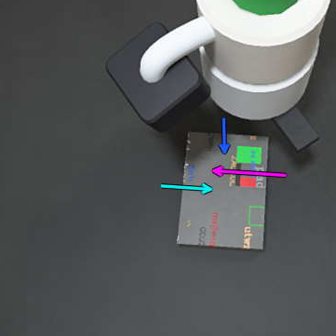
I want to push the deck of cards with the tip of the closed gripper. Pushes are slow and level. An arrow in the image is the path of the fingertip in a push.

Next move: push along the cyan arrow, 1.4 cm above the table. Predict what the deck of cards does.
It slides along with almost no turn.
